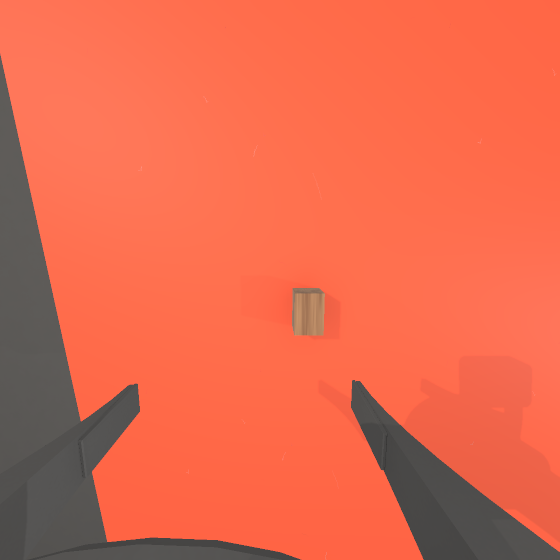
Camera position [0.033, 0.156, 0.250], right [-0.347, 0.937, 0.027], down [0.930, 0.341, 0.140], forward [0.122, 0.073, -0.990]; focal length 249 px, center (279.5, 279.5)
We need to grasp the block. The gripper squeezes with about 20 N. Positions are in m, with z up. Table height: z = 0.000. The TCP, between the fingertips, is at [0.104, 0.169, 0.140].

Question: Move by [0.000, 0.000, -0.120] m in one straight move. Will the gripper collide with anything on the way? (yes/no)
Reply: yes

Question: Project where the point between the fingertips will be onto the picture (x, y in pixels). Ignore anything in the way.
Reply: [259, 319]

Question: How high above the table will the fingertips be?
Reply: 0.020 m
